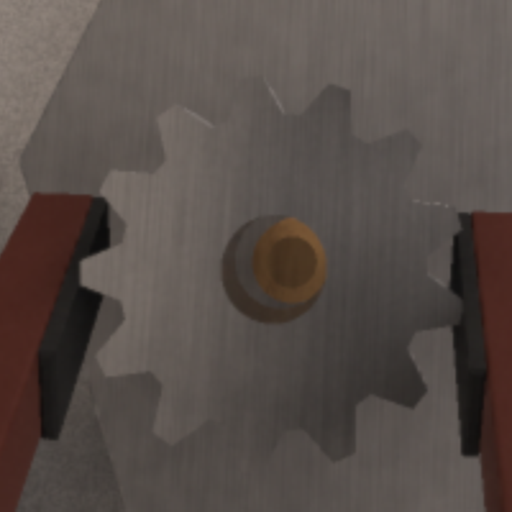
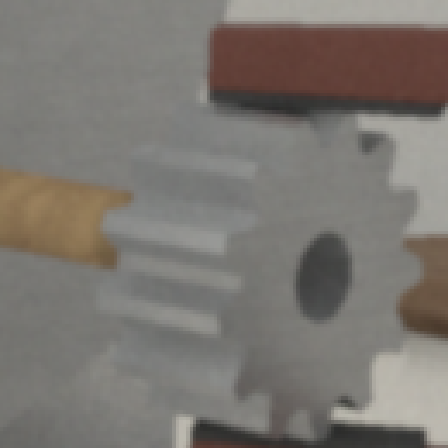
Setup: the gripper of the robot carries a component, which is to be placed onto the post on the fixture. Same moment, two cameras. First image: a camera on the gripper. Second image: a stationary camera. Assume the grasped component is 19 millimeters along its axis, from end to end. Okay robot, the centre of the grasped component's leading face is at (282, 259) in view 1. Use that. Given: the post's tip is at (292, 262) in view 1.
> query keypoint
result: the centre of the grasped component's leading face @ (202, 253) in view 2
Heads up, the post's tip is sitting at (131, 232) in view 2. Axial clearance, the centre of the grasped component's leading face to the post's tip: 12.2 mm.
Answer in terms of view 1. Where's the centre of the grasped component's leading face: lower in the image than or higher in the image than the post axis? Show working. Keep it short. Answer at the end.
Leading end at (282, 259), post at (292, 262)
Gap along the axis ≈ 12.2 mm
Pushed straight on, it lands at (286, 254)
Its miss has a component of 7.4 px up in the image
Scale that way ≈ 8.29 px/mm
Offset = 7.4 / 8.29 = 0.9 mm
So: higher
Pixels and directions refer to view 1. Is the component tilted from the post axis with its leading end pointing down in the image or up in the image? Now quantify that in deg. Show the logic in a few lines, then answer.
Leading end at (282, 259)
10 mm back along its center line: (277, 264)
If it were straight, that would be at (277, 264)
The difference has a component of 0.0 px up in the image
At about 9.48 px/mm, that's 0.0 / 9.48 = 0.0 mm
Its rear end leans asin(0.0 / 10) = 0° that way
So: 0°
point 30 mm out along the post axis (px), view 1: (280, 277)
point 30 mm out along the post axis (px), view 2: (323, 270)
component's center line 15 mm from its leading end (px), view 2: (300, 273)
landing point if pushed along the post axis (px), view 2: (126, 239)
